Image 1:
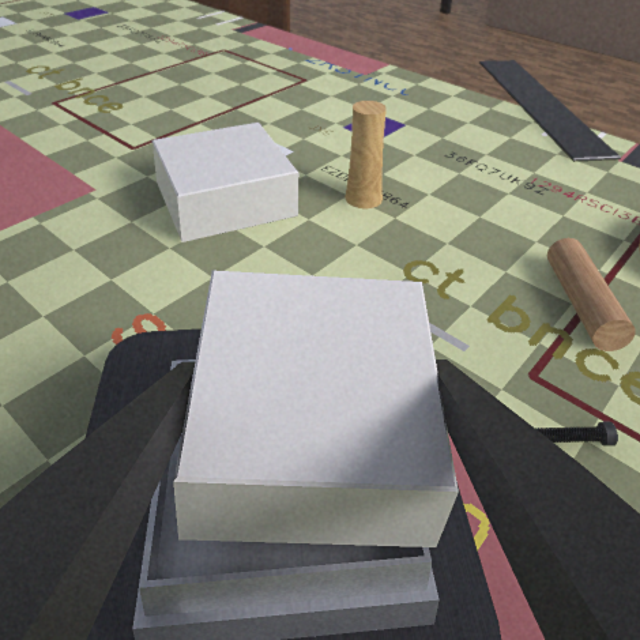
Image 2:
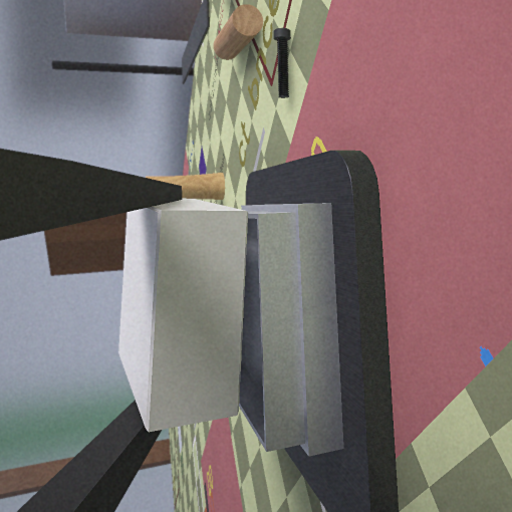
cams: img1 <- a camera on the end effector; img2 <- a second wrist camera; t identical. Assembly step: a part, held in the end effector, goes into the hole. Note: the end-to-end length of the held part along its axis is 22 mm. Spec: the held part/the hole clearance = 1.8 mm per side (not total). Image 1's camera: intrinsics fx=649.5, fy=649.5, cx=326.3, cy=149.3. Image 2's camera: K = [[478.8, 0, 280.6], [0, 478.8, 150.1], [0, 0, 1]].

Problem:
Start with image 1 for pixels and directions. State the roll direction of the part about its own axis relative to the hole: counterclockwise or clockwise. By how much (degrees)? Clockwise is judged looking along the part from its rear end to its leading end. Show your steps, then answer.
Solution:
Across its leading end, its midline runs from (201, 421) to (416, 430)
Matched to the hole, that would run from (200, 429) to (415, 422)
So it's rolled about 5° clockwise
Final answer: clockwise, 5°

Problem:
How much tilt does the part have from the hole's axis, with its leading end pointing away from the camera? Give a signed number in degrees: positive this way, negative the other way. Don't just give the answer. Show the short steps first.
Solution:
If it were straight, the part would be seen about 39° from end-on
It's seen about 32° from end-on
Its rear end leans 39 - 32 = 7° closer to the camera, so its leading end points farther from the camera
Final answer: +7

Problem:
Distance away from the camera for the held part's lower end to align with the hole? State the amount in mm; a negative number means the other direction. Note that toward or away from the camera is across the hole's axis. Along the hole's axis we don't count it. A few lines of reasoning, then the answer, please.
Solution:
Image 1: leading end at (310, 426), hole at (283, 446)
Image 2: leading end at (213, 288), hole at (235, 307)
Let g be the gap along the axis, d the offset away from image 1's camera, and s the offset to the right in image 1
s ≈ 6.1 mm
In image 1 it looks 4.0 mm out along the axis: 0.6 g + 0.8 d - 0.02 s = 4.0
In image 2 it looks 6.0 mm out along the axis: 0.98 g + 0.21 d - 0.06 s = 6.0
Solving: g = 6.4 mm, d = 0.3 mm
Final answer: -0.3

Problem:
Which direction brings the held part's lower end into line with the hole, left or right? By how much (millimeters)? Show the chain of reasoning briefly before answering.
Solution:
Leading end at (310, 426), hole at (283, 446)
Gap along the axis ≈ 6.5 mm
Pushed straight in, it lands at (309, 445)
Its miss has a component of 26.6 px right
Scale that way ≈ 4.39 px/mm
Offset = 26.6 / 4.39 = 6.1 mm
Final answer: left, 6.1 mm

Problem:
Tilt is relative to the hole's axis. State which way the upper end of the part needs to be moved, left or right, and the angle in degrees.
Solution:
Left, 3 degrees

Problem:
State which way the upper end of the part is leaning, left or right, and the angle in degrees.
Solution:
Right, 3 degrees
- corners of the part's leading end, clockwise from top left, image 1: (215, 333), (405, 342), (432, 545), (182, 537)
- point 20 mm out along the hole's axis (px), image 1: (282, 384)
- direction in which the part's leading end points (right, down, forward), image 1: [-0.09, 0.81, 0.58]
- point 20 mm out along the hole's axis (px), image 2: (166, 315)
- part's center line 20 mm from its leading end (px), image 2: (143, 293)
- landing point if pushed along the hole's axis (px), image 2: (235, 286)

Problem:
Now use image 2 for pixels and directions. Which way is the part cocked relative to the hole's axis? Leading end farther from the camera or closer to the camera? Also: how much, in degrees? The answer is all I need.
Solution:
farther, 8°

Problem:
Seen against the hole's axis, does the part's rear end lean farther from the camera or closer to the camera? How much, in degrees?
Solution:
closer, 8°
